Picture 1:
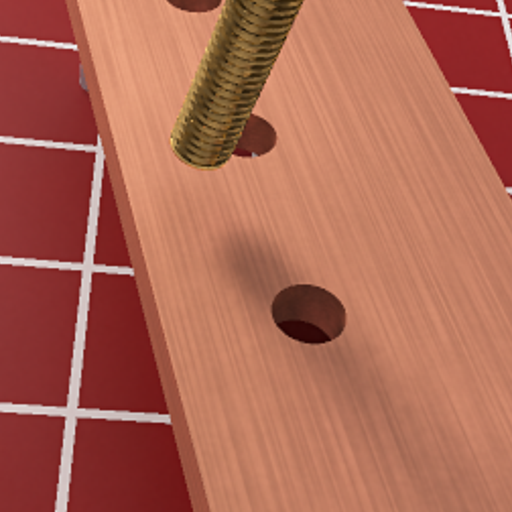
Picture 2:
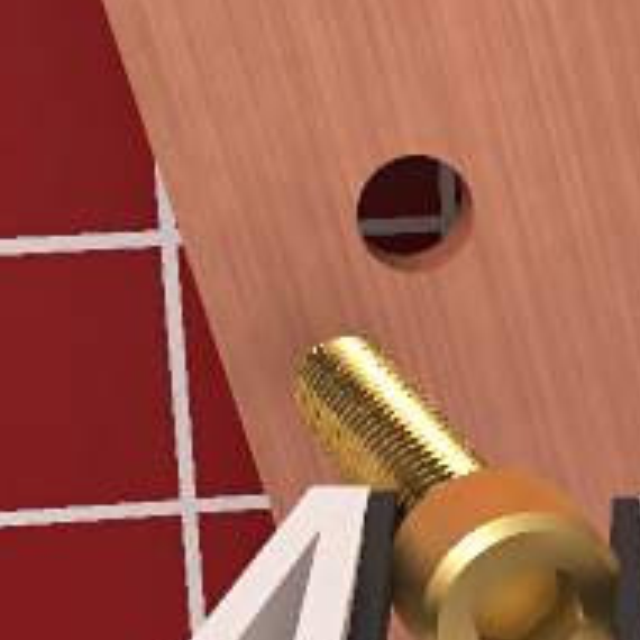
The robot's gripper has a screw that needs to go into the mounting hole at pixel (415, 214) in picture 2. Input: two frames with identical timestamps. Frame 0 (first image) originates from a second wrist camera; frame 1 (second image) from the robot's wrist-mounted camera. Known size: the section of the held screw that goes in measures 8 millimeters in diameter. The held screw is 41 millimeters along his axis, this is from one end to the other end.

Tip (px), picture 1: (199, 147)
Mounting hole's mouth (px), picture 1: (243, 134)
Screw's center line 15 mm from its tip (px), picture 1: (237, 62)
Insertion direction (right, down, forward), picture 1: [-0.18, 0.72, 0.67]
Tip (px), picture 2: (344, 385)
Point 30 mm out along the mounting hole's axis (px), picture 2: (474, 303)
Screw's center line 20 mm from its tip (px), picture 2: (422, 484)
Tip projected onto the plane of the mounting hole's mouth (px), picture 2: (336, 361)
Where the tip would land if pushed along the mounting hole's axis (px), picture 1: (193, 187)

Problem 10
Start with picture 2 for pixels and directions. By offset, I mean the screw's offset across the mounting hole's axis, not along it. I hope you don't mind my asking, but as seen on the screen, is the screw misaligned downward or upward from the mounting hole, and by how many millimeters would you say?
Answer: Downward, 11.1 mm

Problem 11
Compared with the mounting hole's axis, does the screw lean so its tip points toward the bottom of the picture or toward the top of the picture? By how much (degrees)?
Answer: 4° up

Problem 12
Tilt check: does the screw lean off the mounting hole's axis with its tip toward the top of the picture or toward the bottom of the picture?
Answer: Up

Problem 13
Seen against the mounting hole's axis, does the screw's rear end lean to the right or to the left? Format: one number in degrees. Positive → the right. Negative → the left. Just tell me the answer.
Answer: 10

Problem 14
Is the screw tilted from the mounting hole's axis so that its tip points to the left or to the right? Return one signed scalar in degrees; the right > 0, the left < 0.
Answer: -10

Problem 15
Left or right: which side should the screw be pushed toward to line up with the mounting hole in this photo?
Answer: right

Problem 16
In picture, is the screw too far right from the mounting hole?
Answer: No

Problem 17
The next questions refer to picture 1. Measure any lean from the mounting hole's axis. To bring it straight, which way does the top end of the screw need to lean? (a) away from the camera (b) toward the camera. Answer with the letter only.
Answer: a

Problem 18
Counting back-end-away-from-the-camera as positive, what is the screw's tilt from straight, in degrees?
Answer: -4 degrees
